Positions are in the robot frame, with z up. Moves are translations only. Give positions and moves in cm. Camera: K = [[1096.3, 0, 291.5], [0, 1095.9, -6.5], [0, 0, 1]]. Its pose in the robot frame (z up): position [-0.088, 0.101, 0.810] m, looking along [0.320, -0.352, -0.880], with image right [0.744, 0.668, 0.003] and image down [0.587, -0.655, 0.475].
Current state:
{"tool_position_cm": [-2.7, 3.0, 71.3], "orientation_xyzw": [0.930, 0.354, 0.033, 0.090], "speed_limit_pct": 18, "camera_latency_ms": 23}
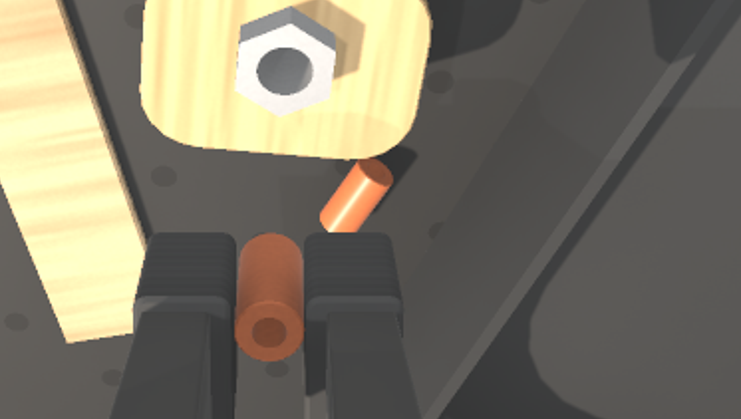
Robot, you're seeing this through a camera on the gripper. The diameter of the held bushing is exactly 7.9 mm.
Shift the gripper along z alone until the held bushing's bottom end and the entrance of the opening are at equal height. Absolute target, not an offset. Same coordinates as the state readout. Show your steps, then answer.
Now at [-2.7, 3.0, 71.3]
Move by [0.0, 0.0, -3.9]
x: -2.7 + 0.0 = -2.7
y: 3.0 + 0.0 = 3.0
z: 71.3 - 3.9 = 67.4
=> [-2.7, 3.0, 67.4]
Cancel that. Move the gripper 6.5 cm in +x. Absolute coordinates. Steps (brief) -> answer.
Now at [-2.7, 3.0, 71.3]
Move by [6.5, 0.0, 0.0]
x: -2.7 + 6.5 = 3.8
y: 3.0 + 0.0 = 3.0
z: 71.3 + 0.0 = 71.3
=> [3.8, 3.0, 71.3]
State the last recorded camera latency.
23 ms
